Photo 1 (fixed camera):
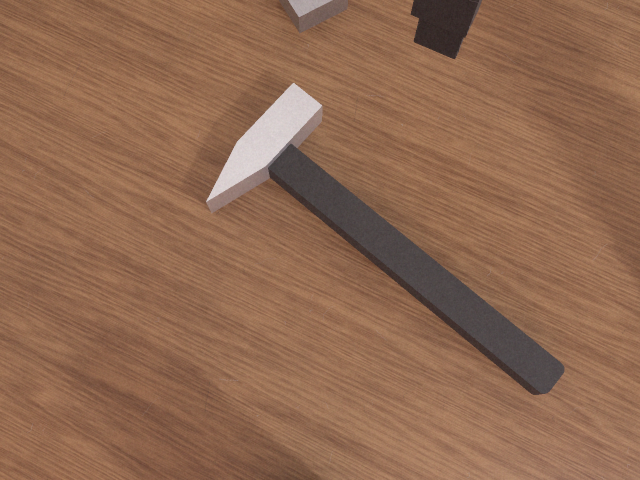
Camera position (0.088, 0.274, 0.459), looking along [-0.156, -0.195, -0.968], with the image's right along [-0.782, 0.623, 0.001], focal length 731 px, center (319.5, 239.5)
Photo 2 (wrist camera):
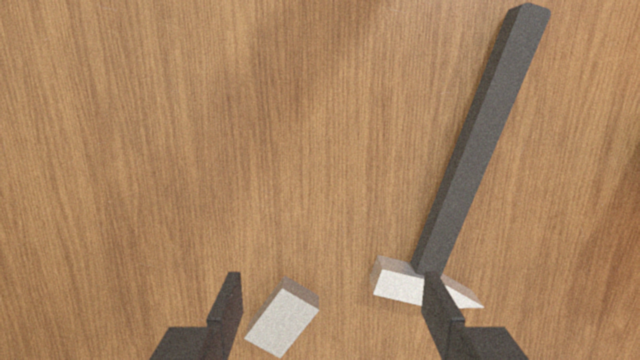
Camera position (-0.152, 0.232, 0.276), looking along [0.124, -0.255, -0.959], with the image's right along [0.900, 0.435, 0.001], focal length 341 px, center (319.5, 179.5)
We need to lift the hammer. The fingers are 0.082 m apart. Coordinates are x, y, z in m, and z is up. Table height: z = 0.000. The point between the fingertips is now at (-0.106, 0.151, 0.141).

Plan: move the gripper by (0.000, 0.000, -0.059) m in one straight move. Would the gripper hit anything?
No

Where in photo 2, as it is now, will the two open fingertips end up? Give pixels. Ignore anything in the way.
(263, 235) and (394, 235)

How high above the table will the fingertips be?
0.082 m

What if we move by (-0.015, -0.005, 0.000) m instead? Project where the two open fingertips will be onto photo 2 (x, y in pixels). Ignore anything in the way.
(208, 287) and (389, 287)

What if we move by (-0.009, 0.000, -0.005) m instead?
(226, 277) and (401, 277)

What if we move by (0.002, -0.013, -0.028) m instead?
(248, 281) and (398, 281)

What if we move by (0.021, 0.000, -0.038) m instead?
(290, 265) and (434, 265)
